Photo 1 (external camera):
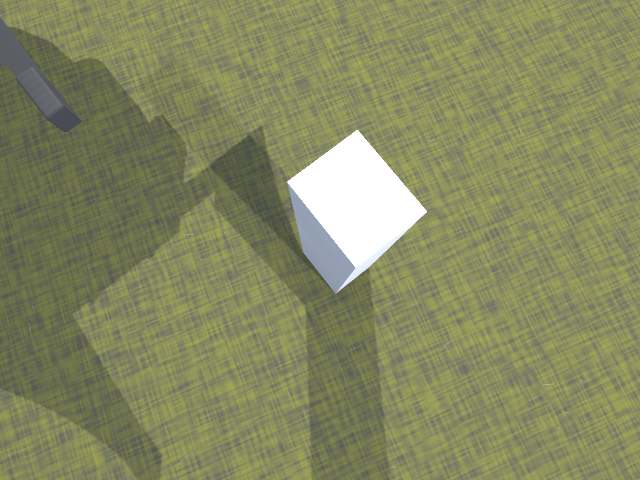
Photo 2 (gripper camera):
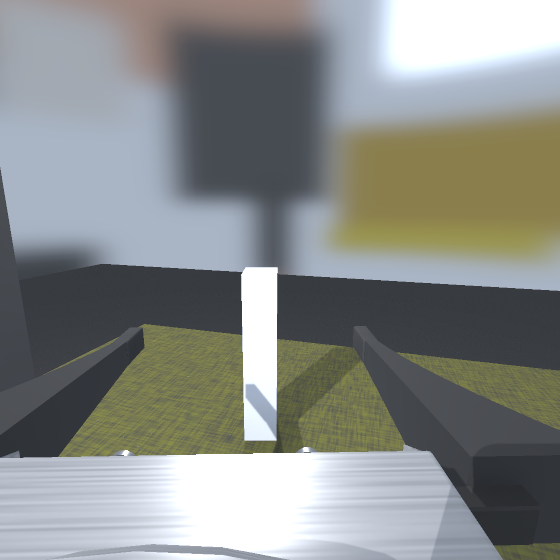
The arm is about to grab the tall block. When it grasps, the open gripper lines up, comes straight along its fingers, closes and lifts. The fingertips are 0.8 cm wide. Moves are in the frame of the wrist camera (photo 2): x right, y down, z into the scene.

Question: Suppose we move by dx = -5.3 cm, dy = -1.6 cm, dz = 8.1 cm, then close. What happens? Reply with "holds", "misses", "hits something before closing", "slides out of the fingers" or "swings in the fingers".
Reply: hits something before closing

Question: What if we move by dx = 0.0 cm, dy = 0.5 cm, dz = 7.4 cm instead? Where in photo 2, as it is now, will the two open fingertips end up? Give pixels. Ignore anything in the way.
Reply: (186, 327) and (330, 326)

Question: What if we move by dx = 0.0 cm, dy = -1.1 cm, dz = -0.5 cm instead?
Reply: (139, 315) and (355, 314)

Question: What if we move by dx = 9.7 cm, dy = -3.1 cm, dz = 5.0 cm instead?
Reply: (328, 275) and (485, 275)

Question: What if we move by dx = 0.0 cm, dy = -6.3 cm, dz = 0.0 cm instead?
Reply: (144, 209) and (352, 210)
